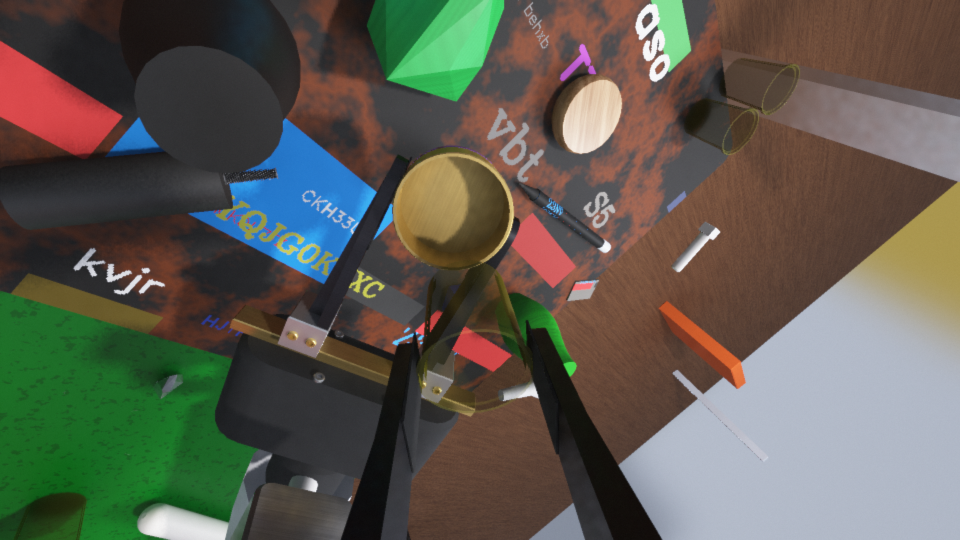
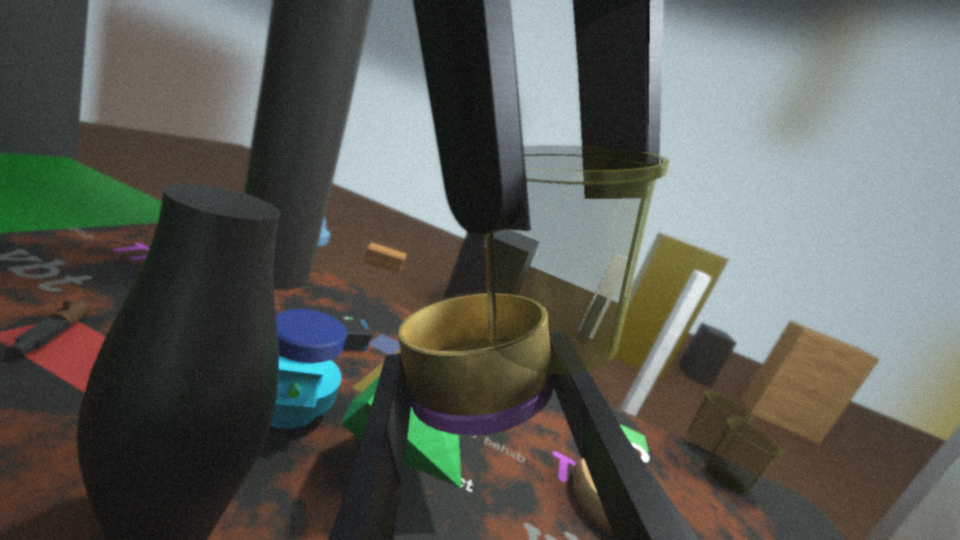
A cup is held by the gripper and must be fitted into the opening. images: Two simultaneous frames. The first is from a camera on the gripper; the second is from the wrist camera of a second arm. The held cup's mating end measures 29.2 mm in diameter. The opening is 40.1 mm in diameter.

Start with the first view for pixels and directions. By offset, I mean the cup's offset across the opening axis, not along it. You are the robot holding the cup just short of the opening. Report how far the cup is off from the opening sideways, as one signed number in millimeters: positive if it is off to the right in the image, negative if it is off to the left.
+2.2 mm
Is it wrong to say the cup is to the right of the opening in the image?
No
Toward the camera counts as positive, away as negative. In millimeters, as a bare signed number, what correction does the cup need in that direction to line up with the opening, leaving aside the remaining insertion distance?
29.4
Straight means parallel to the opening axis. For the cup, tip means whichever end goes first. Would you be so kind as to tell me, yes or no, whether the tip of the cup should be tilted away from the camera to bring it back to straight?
Yes
